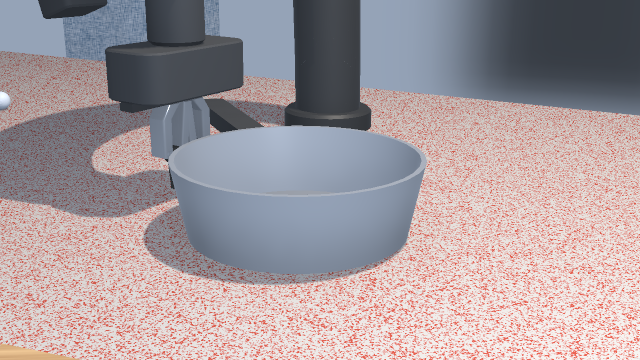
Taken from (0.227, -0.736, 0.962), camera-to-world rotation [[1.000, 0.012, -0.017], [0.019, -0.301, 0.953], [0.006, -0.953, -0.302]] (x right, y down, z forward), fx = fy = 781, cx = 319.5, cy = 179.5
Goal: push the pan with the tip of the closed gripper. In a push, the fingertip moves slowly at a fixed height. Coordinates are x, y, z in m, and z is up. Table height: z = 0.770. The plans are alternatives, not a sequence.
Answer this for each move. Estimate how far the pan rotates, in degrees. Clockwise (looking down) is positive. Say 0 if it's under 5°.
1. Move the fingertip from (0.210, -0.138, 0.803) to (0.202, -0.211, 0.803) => 0
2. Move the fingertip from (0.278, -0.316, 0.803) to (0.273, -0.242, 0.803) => -20
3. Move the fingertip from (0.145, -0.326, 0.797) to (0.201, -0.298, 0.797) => -21
